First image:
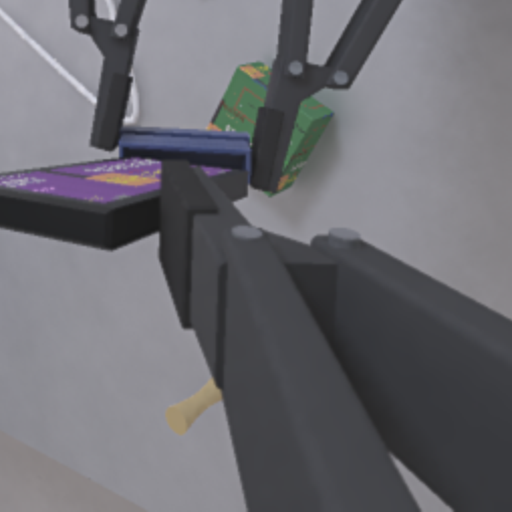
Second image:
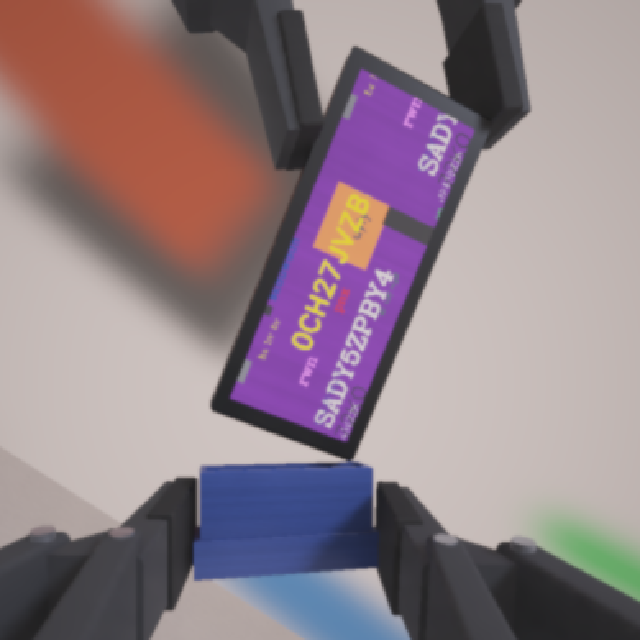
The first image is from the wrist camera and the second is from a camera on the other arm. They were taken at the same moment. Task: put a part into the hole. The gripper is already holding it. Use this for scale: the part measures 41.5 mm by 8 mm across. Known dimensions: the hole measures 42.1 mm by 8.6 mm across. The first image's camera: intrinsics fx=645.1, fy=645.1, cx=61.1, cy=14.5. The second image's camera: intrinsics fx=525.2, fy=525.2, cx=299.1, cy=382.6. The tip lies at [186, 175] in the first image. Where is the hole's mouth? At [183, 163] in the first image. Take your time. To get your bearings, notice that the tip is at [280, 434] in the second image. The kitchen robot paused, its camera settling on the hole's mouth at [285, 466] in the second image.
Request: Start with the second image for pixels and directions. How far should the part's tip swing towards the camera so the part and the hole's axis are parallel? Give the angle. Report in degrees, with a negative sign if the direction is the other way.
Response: +4
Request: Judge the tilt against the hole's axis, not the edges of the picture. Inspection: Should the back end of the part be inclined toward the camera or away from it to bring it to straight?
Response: The back end should be inclined 4° away from the camera.
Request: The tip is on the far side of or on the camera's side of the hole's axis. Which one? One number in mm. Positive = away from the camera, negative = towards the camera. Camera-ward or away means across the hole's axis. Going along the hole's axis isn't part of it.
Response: +1.8
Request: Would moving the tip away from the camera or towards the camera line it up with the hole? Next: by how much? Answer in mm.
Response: 1.8 mm towards
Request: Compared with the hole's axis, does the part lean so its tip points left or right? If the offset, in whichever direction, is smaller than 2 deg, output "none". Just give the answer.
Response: Left
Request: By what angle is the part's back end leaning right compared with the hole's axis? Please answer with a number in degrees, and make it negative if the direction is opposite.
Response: +22
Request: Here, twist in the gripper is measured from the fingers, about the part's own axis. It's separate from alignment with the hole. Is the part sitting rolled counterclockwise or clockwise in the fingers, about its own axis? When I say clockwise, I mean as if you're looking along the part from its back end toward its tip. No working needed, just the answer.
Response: Clockwise
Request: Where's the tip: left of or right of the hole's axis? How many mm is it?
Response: 1.4 mm left
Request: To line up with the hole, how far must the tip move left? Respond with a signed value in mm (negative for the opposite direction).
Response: -1.4
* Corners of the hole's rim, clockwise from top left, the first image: [123, 147], [246, 154], [245, 179], [122, 171]
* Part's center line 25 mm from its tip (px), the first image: [158, 181]
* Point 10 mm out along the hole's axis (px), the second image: [285, 428]
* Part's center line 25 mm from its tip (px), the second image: [315, 349]
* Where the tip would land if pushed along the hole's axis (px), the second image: [280, 465]
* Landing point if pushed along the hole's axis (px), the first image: [186, 169]
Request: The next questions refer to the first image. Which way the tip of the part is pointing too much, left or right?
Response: It points too much to the right.
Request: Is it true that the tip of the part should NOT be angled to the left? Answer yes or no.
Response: no
